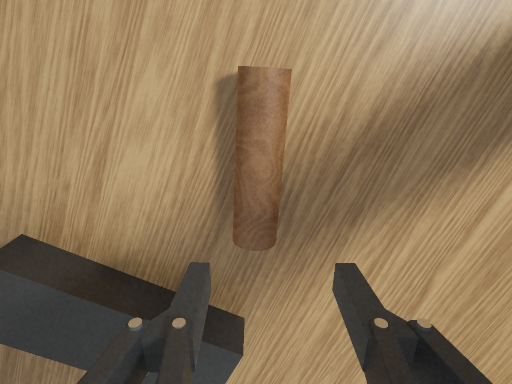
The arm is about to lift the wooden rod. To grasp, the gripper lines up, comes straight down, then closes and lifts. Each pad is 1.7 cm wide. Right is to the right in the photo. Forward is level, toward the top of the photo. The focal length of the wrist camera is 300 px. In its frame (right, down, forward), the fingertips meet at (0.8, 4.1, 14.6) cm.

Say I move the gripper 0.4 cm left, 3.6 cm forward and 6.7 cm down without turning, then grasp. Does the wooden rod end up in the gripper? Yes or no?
No
